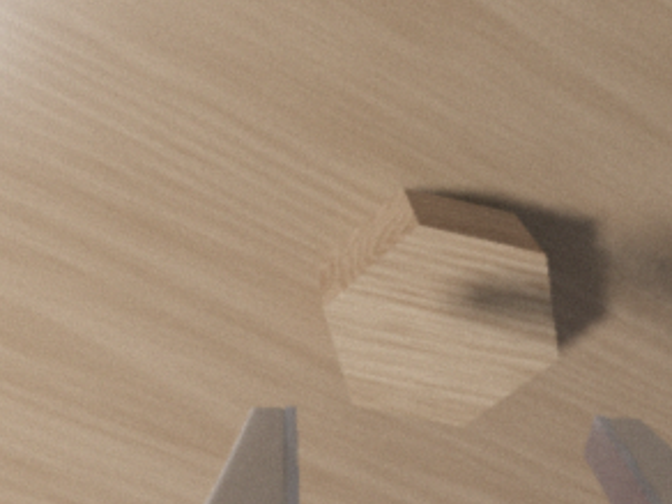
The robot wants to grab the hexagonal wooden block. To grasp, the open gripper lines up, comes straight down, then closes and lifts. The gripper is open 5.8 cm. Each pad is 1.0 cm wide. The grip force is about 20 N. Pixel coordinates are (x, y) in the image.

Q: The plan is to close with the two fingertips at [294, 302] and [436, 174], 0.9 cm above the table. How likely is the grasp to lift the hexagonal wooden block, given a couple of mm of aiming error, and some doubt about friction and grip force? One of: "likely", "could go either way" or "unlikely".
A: could go either way
